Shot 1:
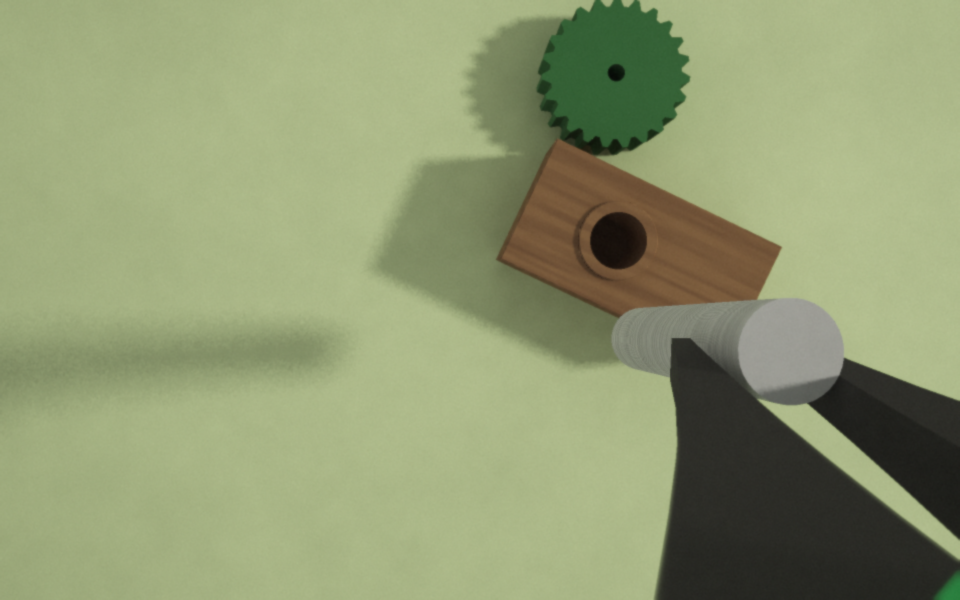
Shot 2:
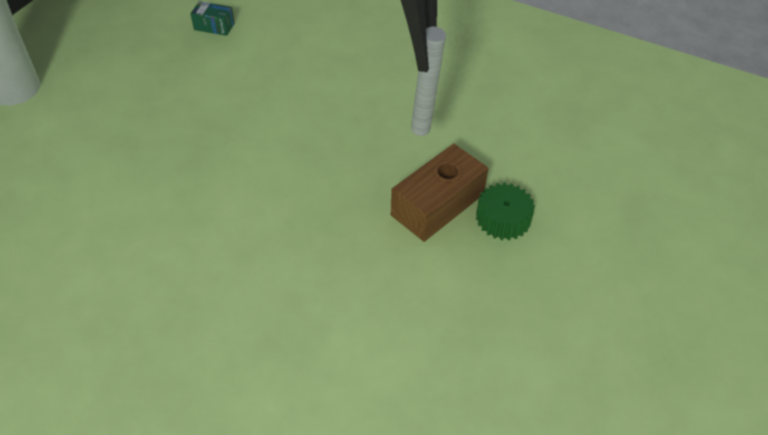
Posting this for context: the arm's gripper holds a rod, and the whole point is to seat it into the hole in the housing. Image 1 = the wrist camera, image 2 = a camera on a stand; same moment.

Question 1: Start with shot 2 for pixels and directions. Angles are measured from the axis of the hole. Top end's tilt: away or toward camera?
toward
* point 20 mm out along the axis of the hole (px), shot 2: [449, 155]
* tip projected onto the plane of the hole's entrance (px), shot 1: [615, 328]
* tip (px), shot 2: [420, 128]
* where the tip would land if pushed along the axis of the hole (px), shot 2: [418, 162]
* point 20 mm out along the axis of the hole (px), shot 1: [630, 238]
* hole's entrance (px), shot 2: [447, 171]
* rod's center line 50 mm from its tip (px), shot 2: [427, 84]
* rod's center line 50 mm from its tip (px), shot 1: [696, 343]
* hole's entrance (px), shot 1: [618, 240]
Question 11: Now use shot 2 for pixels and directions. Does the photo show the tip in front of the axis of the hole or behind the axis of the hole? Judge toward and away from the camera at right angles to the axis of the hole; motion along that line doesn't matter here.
behind
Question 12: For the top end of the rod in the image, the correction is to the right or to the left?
left
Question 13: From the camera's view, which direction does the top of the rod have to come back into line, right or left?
Left
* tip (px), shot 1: [642, 338]
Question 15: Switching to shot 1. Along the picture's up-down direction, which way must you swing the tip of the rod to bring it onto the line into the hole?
Upward
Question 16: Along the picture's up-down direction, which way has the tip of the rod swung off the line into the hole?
Downward
